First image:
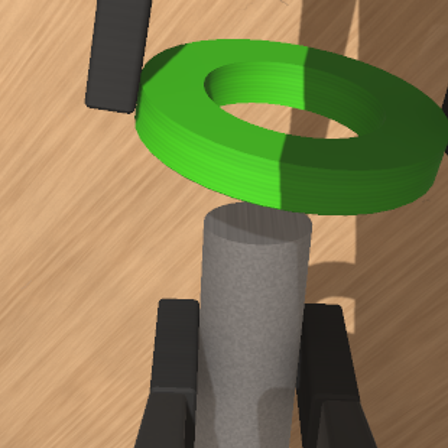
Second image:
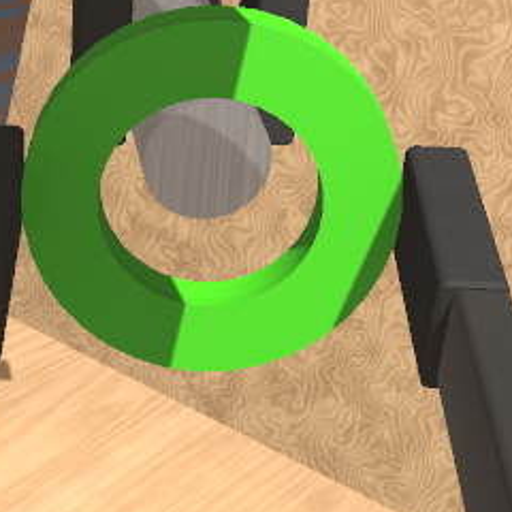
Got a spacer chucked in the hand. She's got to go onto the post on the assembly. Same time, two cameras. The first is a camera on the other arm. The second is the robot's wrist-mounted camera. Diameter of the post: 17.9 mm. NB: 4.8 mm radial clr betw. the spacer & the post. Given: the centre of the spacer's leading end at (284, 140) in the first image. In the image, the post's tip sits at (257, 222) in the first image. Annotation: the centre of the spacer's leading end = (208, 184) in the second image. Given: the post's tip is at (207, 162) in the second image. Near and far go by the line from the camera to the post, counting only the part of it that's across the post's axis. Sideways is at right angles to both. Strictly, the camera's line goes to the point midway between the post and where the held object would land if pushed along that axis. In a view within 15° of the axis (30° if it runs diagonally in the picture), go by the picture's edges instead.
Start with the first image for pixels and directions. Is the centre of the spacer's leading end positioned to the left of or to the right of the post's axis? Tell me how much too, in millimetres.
Right, 3.1 mm

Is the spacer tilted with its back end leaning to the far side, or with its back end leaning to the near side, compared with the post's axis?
Near side

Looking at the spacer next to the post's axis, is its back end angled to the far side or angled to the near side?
Near side

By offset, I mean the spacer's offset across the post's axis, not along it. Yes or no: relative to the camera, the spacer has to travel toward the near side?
No

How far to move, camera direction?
4.4 mm away from the camera.

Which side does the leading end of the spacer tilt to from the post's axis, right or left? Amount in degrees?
Left, 8°

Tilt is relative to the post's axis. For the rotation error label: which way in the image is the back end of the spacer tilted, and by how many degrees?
Right, 8°
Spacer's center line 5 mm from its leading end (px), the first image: (291, 110)
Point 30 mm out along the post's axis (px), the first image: (271, 36)
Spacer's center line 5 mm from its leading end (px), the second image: (209, 198)
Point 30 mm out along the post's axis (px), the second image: (246, 272)
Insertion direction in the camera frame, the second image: [-0.06, -0.51, 0.86]
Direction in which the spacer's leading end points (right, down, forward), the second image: [0.08, -0.42, 0.90]
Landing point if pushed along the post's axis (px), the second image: (190, 131)
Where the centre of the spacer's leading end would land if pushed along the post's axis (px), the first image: (275, 234)
